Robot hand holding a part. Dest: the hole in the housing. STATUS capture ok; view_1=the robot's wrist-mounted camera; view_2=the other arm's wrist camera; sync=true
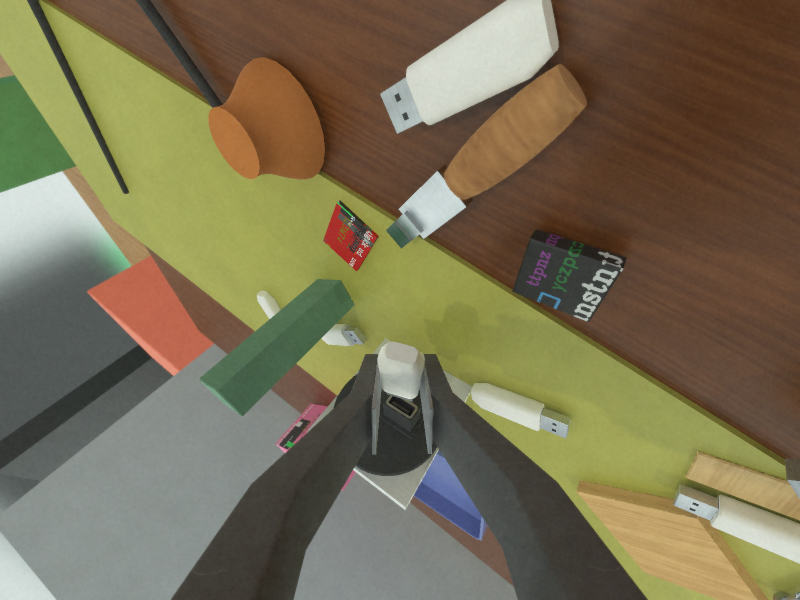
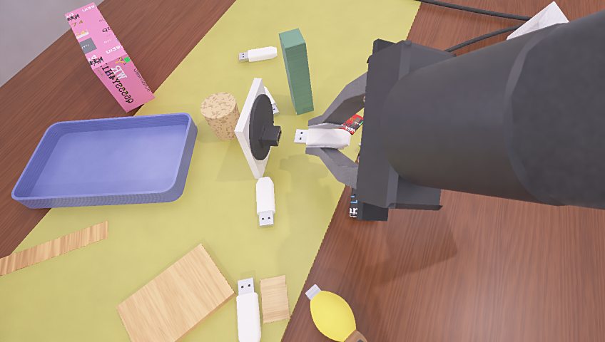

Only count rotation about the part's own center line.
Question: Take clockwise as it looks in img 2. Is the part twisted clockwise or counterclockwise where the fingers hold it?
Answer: Clockwise

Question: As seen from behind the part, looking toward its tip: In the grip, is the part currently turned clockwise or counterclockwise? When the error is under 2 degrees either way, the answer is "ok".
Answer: Clockwise

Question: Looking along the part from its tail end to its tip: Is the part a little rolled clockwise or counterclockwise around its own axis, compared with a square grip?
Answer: Clockwise

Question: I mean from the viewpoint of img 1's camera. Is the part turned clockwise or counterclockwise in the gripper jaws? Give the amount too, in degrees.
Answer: Clockwise, 17 degrees

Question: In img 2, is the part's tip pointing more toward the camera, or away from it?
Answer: Away
